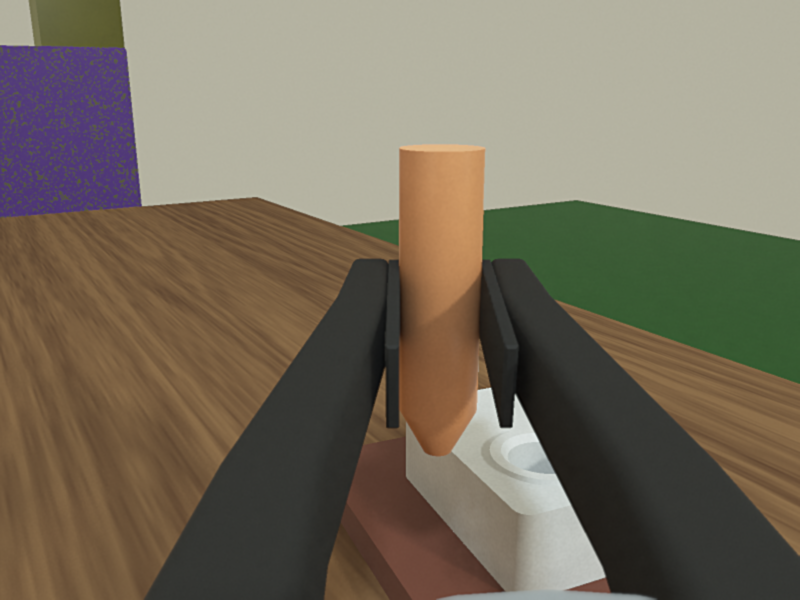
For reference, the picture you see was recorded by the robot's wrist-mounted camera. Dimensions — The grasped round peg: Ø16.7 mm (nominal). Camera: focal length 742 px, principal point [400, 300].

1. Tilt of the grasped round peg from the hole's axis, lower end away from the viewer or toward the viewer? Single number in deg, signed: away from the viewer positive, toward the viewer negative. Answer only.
0
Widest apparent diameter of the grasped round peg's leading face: 28 px
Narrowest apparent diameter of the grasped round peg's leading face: 13 px
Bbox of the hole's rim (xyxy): [508, 435, 581, 470]
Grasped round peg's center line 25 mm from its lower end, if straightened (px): [439, 341]
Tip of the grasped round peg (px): [437, 449]
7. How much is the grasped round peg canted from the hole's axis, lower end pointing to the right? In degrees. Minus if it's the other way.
0
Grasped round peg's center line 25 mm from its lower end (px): [439, 341]
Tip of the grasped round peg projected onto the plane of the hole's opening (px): [436, 500]
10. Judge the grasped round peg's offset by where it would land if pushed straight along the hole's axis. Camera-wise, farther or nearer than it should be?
Nearer
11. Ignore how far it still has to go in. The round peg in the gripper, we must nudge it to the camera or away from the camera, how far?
Away from the camera, 26.0 mm.
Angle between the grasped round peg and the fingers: 97 deg
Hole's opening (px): [544, 452]
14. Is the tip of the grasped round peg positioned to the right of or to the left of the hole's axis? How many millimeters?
24.9 mm left
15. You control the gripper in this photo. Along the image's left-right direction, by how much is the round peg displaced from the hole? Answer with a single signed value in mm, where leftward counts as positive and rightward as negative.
+24.9 mm
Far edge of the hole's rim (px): [542, 436]
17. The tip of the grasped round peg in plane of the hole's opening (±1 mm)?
No
